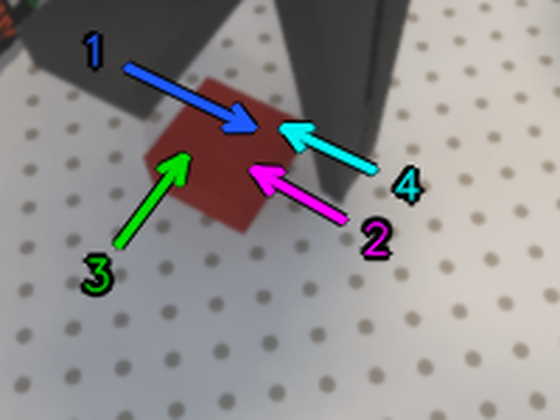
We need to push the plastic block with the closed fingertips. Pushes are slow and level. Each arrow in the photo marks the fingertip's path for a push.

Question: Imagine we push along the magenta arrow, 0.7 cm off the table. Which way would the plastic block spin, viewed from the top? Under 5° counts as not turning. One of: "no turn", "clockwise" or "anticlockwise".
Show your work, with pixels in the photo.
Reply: The push goes from [342, 219] to [255, 170].
In the photo, it goes mostly left.
The center of mass is at [225, 153].
The push's line passes through the center of mass.
Pushing left, through the center of mass, slides it with almost no turn.
Answer: no turn
